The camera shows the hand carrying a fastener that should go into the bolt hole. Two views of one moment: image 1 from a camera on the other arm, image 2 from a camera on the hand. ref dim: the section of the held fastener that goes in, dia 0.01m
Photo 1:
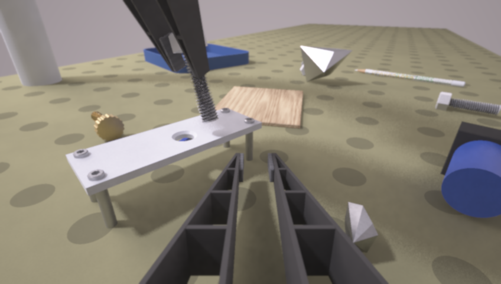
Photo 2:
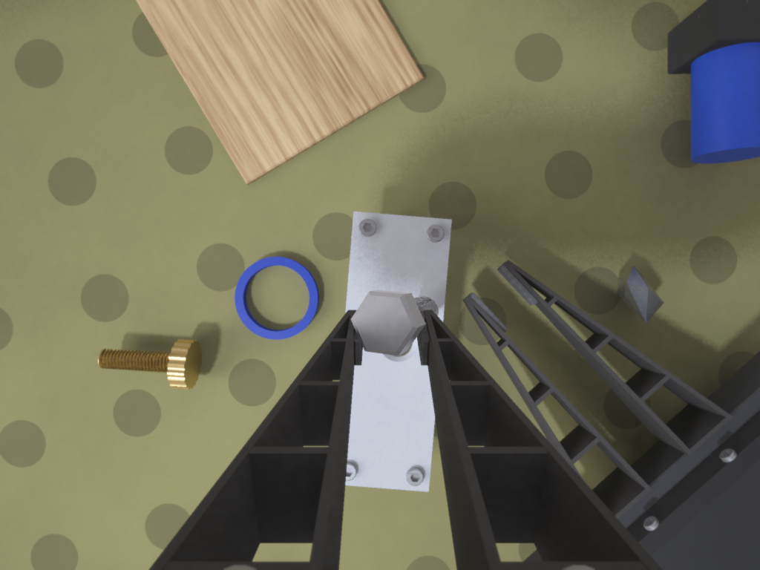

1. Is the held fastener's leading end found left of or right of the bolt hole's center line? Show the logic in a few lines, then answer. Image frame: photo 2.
Tip at (424, 310), bolt hole at (398, 342)
Gap along the axis ≈ 7.8 mm
Pushed straight in, it lands at (422, 309)
Its miss has a component of 24.6 px right
Scale that way ≈ 2.8 px/mm
Offset = 24.6 / 2.8 = 8.8 mm
Final answer: right
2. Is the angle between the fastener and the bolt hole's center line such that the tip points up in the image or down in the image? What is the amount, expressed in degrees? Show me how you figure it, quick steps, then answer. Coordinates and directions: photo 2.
Tip at (424, 310)
30 mm back along its center line: (401, 317)
If it were straight, that would be at (435, 317)
The difference has a component of 0.4 px down in the image
At about 3.53 px/mm, that's 0.4 / 3.53 = 0.1 mm
Its tail end leans asin(0.1 / 30) = 0° that way
Final answer: 0°
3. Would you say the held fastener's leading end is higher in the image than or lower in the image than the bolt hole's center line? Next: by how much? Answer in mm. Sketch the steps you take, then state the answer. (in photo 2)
Tip at (424, 310), bolt hole at (398, 342)
Gap along the axis ≈ 7.8 mm
Pushed straight in, it lands at (422, 309)
Its miss has a component of 33.4 px up in the image
Scale that way ≈ 2.79 px/mm
Offset = 33.4 / 2.79 = 12.0 mm
Final answer: higher, 12.0 mm
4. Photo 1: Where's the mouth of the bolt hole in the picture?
(184, 135)
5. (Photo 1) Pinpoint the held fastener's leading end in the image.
(210, 120)
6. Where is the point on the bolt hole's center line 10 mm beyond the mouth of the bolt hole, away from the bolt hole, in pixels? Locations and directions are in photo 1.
(182, 118)
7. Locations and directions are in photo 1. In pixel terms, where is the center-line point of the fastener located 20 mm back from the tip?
(200, 84)
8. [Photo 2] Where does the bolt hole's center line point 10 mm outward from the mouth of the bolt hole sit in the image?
(399, 346)
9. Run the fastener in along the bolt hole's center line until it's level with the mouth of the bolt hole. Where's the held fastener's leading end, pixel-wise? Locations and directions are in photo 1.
(211, 133)
